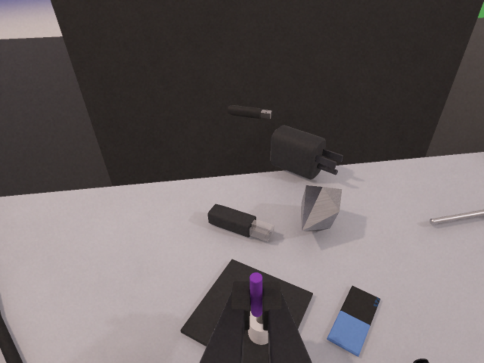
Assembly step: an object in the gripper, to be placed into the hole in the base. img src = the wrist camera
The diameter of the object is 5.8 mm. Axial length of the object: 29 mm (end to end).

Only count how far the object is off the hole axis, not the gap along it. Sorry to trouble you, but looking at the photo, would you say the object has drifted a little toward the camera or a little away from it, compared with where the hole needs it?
toward

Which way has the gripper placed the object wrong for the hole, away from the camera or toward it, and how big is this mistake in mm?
Toward the camera, 2.4 mm.

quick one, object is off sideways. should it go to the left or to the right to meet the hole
to the right

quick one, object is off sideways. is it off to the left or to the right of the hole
to the left

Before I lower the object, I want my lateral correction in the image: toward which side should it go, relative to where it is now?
The right.
